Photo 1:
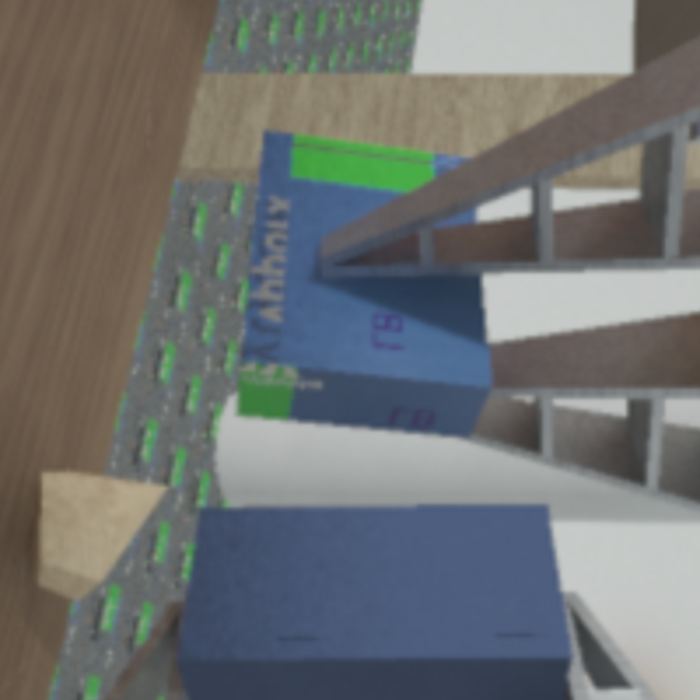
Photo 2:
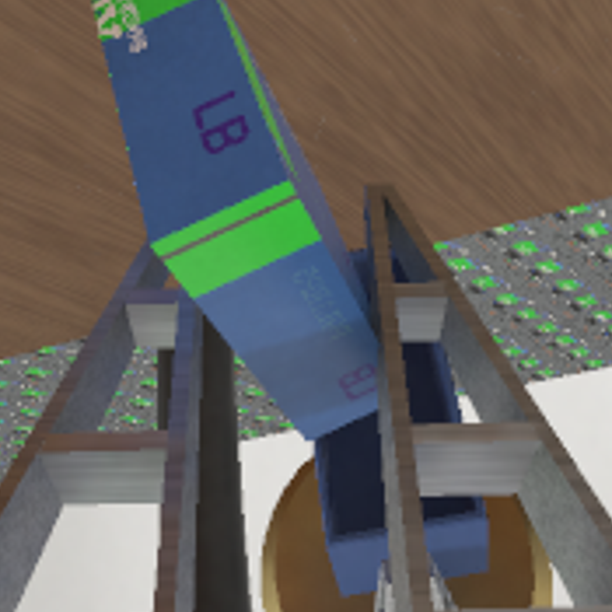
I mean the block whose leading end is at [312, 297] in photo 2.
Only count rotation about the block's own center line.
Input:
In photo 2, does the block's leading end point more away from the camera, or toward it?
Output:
Away
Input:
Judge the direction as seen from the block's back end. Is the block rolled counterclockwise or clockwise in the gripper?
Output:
Counterclockwise
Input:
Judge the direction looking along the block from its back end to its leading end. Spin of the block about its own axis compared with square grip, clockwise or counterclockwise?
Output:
Counterclockwise
